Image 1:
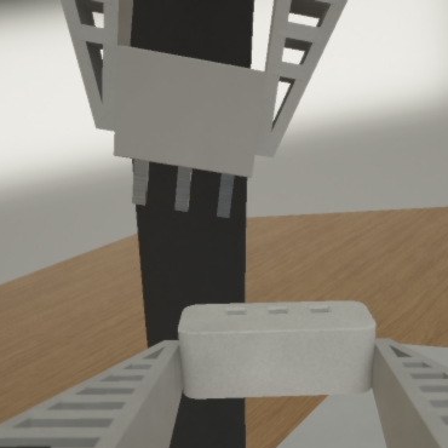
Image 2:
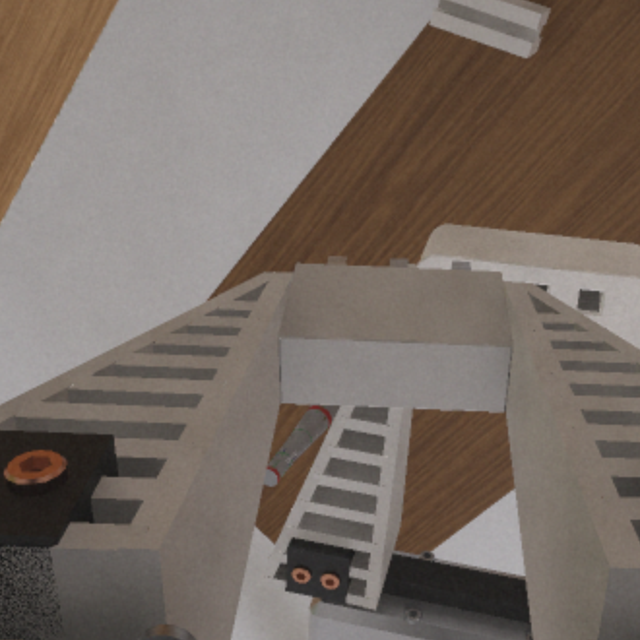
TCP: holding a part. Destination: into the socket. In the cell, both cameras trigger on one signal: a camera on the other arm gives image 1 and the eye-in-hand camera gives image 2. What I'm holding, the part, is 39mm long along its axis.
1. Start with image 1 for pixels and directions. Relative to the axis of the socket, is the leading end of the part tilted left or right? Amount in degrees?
10° left

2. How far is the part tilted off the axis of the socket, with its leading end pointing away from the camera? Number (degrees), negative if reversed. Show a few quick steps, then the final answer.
If it were straight, the part would be seen about 80° from end-on
It's seen about 77° from end-on
Its back end leans 80 - 77 = 3° toward the camera, so its leading end points away from the camera
Final answer: 3

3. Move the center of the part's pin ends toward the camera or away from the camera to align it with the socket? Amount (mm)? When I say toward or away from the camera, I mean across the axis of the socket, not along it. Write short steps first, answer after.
Image 1: leading end at (181, 209), socket at (277, 310)
Image 2: leading end at (399, 267), socket at (535, 295)
Let g be the gap along the axis, d the offset away from image 1's camera, and s the offset to the right in image 1
s ≈ -26.2 mm
In image 1 it looks 29.1 mm out along the axis: 0.94 g + 0.33 d + 0.03 s = 29.1
In image 2 it looks -2.1 mm out along the axis: 0.42 g - 0.91 d - 0.04 s = -2.1
Solving: g = 26.3 mm, d = 15.6 mm
Final answer: 15.6 mm toward
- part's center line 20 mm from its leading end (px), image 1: (188, 136)
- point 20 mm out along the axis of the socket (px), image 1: (276, 240)
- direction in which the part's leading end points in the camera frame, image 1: [-0.16, 0.88, 0.45]
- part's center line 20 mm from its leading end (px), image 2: (396, 317)
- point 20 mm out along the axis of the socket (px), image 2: (529, 336)
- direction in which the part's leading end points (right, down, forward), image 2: [0.02, -0.53, 0.85]
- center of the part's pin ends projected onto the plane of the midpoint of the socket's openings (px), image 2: (421, 220)
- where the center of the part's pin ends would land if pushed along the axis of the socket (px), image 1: (188, 296)
